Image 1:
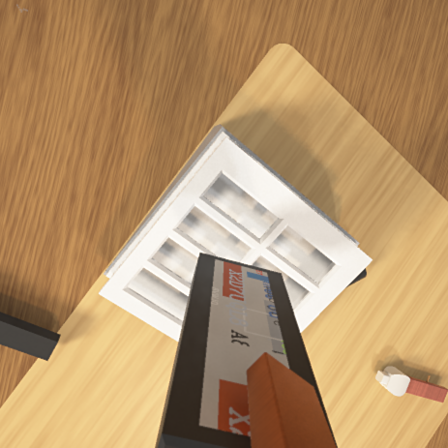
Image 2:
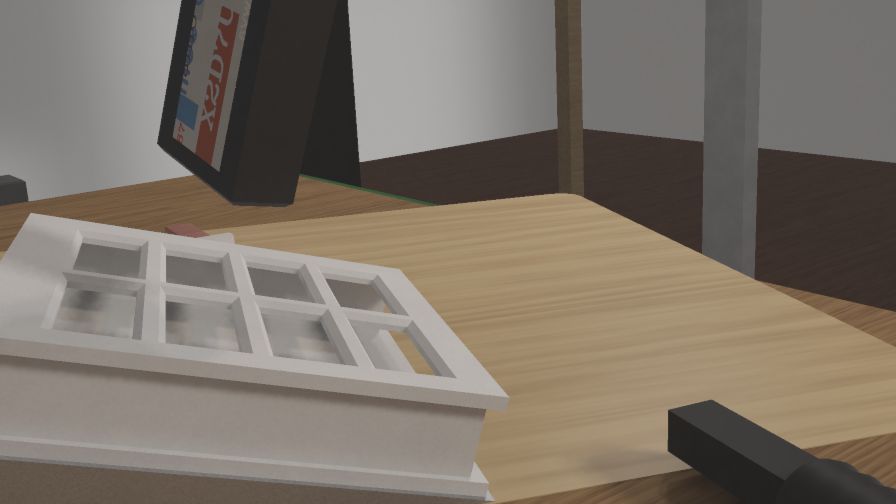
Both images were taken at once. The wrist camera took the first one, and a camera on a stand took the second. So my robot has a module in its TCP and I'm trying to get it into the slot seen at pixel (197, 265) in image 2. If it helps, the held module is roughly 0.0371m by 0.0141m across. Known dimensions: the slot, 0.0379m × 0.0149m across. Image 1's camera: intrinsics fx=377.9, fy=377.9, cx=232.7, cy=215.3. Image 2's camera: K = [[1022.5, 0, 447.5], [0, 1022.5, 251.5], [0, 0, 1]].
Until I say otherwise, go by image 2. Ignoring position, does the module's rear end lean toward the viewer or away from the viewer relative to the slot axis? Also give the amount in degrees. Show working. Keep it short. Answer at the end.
If it were straight, the module would be seen about 81° from end-on
It's seen about 74° from end-on
Its rear end leans 81 - 74 = 7° toward the viewer, so its tip points away from the viewer
Answer: 7° toward

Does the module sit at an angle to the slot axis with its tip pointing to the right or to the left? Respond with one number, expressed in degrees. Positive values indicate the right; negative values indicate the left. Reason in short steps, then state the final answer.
Tip at (221, 177)
30 mm back along its center line: (247, 40)
If it were straight, that would be at (245, 38)
The difference has a component of 2.2 px to the right
At about 4.95 px/mm, that's 2.2 / 4.95 = 0.4 mm
Its rear end leans asin(0.4 / 30) = 1° that way, so its tip points to the left
Answer: -1

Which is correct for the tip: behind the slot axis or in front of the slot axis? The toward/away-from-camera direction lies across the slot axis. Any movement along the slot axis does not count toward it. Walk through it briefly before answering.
Image 2: tip at (221, 177), slot at (197, 265)
Image 1: tip at (236, 275), slot at (278, 285)
Let g be the gap along the axis, d the offset away from image 2's camera, and s the offset to the right in image 2
s ≈ 2.0 mm
In image 2 it looks 19.4 mm out along the axis: 0.97 g + 0.24 d = 19.4
In image 1 it looks -10.8 mm out along the axis: 0.54 g + 0.78 d + 0.33 s = -10.8
Solving: g = 28.5 mm, d = -34.4 mm
Answer: in front

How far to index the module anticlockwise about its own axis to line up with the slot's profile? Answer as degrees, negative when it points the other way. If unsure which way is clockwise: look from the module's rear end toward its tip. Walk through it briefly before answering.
Across its tip, its midline runs from (196, 176) to (245, 179)
Matched to the slot, that would run from (193, 172) to (248, 182)
So it's rolled about 24° anticlockwise
Answer: -24

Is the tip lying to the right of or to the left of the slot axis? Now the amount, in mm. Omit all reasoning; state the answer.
2.0 mm right

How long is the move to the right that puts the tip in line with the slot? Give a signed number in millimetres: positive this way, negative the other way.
-2.0

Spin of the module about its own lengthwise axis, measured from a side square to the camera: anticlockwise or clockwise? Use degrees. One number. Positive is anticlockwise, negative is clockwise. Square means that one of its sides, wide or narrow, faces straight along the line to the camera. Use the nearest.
29
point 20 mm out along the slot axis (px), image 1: (287, 305)
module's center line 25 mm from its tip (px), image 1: (237, 303)
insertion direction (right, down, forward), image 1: [-0.11, -0.33, 0.94]
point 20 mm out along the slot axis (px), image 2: (210, 188)
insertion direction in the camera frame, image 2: [-0.21, 0.96, 0.18]
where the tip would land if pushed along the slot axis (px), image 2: (199, 304)
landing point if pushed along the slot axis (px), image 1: (229, 249)
